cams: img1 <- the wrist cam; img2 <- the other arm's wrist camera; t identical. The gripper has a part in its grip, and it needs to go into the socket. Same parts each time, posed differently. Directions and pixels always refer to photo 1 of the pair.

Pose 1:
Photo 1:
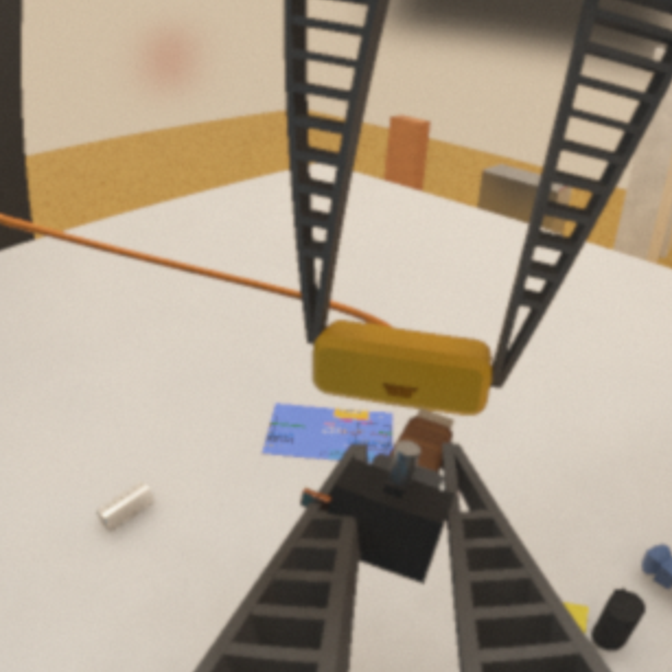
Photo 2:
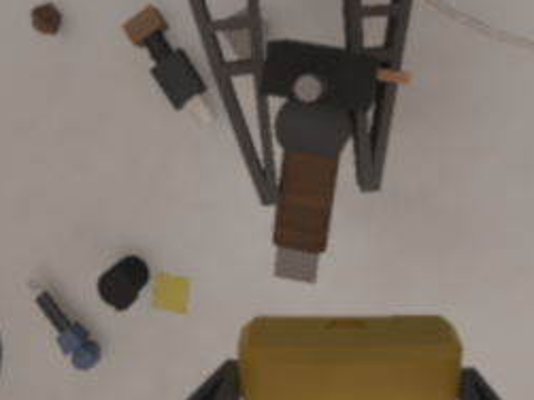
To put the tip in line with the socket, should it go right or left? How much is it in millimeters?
10.7 mm left
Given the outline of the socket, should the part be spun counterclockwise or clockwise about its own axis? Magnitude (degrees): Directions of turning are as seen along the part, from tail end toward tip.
8° counterclockwise
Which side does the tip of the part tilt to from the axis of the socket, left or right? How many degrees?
7° right
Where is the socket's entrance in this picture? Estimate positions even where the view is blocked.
(399, 391)
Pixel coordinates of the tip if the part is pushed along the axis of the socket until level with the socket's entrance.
(439, 399)

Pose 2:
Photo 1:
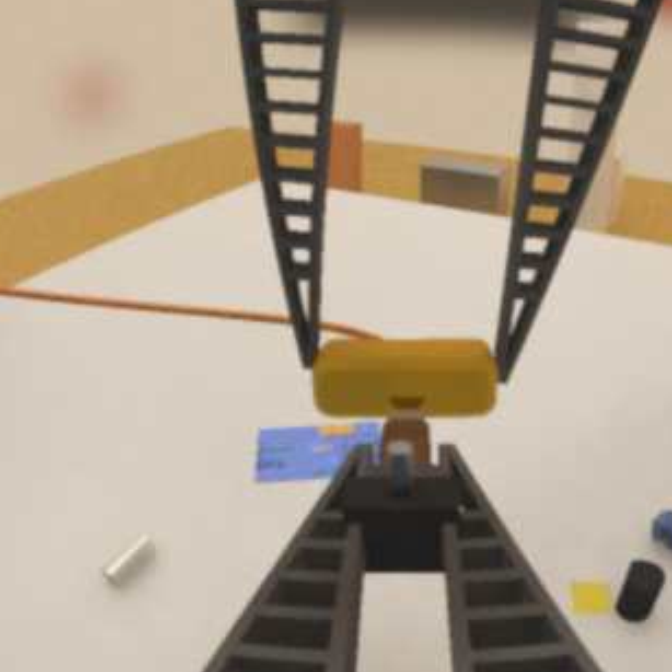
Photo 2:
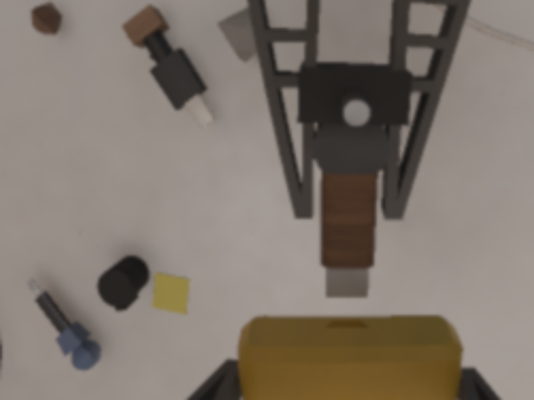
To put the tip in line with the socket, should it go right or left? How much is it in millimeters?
0.0 mm
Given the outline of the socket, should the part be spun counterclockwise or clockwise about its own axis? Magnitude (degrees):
0°
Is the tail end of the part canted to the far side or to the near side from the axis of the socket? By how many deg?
0°
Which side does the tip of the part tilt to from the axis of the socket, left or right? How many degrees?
0°
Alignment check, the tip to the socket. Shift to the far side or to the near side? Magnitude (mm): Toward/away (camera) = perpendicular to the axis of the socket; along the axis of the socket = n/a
0.0 mm
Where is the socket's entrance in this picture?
(407, 403)
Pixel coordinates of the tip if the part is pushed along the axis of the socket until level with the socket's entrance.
(407, 403)

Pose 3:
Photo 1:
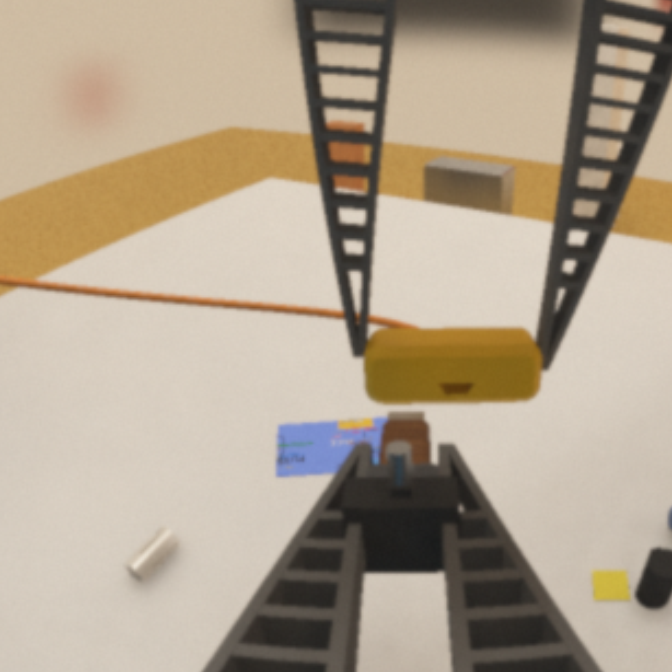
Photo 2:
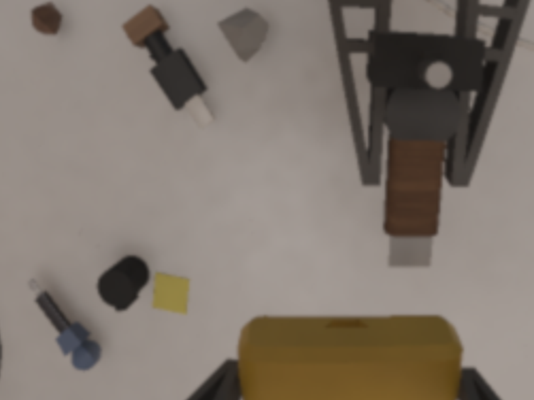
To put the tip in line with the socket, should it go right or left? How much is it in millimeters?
12.9 mm right
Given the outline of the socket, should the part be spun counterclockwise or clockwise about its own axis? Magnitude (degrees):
1° clockwise
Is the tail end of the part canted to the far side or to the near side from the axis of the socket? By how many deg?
0°
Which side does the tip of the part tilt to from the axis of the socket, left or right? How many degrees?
0°
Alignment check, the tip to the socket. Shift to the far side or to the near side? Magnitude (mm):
0.4 mm to the near side
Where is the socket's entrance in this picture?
(456, 388)
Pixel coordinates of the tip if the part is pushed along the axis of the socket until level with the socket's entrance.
(407, 391)

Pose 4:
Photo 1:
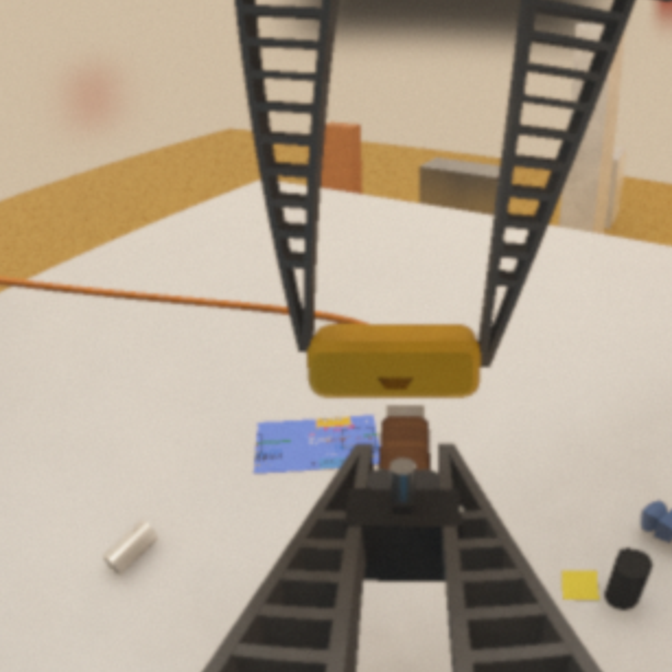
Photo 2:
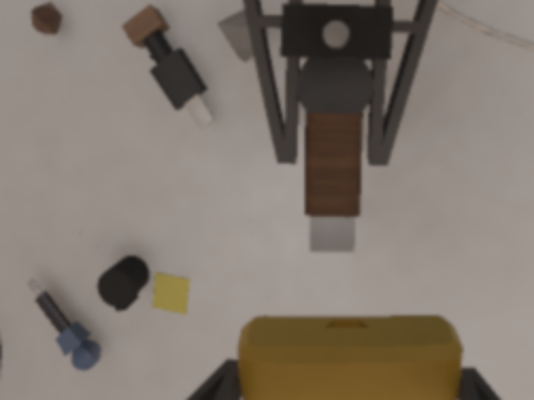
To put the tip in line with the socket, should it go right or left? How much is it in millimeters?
3.0 mm left
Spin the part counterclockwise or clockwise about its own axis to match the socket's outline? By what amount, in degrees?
2° counterclockwise
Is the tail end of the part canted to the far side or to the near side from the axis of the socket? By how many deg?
6° to the far side
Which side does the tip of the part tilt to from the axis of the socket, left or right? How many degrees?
1° left
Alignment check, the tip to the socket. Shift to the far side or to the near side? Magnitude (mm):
1.8 mm to the far side
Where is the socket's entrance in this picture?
(395, 383)
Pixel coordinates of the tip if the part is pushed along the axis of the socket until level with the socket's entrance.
(406, 378)
